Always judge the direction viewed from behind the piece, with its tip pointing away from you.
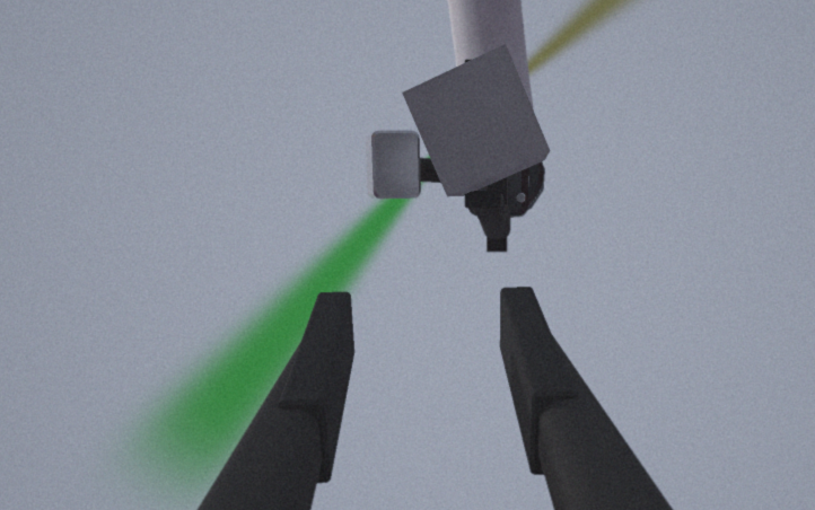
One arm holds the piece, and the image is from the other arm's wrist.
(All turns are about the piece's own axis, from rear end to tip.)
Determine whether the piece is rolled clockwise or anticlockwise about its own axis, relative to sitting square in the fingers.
Clockwise
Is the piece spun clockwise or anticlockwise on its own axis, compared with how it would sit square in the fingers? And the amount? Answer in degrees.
Clockwise, 23°
